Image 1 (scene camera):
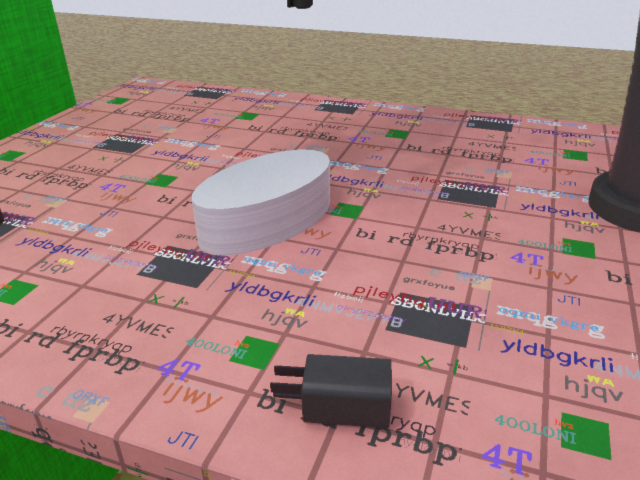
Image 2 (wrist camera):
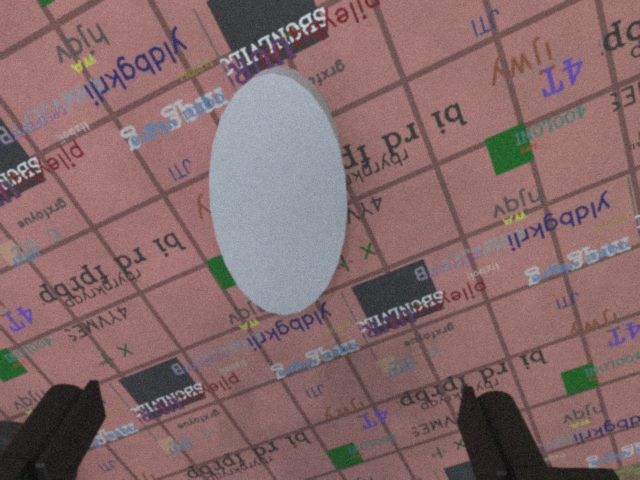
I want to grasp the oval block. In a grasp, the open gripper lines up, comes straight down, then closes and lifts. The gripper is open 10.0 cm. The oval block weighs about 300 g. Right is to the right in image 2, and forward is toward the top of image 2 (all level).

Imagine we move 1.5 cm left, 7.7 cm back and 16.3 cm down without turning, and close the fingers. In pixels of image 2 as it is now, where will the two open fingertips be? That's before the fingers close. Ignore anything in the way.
(206, 310) and (357, 312)

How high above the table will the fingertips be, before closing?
1.6 cm

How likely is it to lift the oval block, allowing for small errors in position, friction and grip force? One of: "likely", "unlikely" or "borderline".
unlikely

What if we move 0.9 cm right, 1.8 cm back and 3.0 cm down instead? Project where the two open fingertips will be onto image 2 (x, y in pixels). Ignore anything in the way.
(173, 375) and (456, 380)

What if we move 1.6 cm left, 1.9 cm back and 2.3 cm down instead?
(94, 391) and (387, 395)
